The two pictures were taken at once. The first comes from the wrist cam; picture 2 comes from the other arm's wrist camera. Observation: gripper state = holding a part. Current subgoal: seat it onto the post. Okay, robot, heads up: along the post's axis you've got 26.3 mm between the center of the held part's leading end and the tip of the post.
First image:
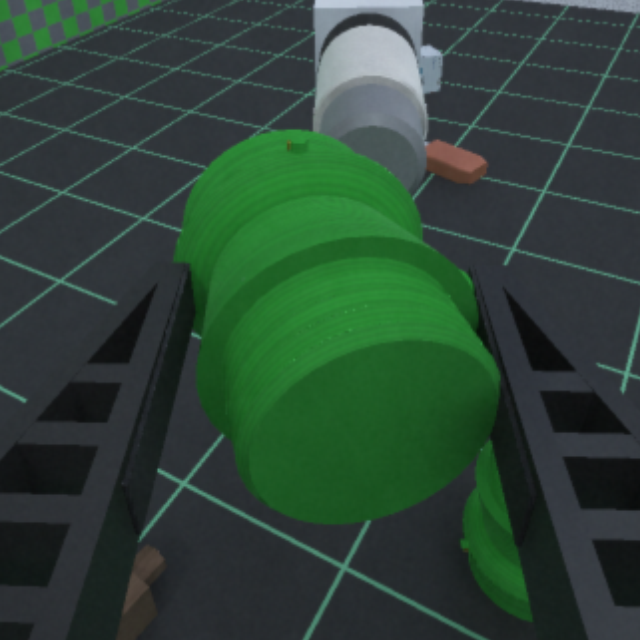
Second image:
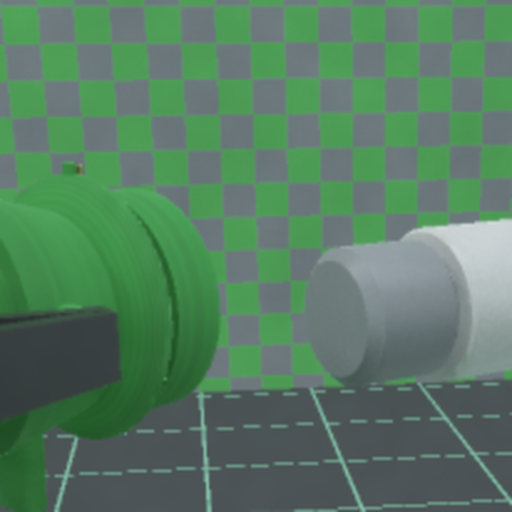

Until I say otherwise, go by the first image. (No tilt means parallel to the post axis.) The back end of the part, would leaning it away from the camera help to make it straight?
Yes
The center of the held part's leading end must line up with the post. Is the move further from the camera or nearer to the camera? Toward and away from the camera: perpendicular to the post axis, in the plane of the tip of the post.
Further
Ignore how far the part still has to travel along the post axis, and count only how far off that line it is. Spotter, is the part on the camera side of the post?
Yes
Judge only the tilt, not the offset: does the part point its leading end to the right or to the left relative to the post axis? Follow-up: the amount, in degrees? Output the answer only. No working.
Left, 18 degrees
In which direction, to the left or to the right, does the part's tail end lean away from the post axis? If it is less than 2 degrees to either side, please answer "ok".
Right
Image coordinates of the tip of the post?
[371, 167]
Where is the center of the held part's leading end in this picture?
[282, 221]
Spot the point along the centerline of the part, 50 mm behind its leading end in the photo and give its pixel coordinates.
[376, 438]
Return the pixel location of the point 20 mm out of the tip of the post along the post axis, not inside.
[373, 220]
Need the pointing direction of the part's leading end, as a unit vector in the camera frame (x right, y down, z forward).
[-0.23, -0.53, 0.81]
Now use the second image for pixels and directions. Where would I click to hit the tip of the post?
[334, 319]
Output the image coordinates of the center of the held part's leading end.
[144, 298]
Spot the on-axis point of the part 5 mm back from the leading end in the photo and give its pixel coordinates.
[120, 302]
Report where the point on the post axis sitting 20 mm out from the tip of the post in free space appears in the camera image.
[227, 334]
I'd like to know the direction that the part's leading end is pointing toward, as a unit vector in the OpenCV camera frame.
[0.62, -0.23, 0.75]
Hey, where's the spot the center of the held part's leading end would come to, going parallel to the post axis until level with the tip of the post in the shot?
[283, 282]
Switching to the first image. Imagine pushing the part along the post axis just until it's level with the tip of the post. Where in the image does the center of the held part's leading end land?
[293, 151]
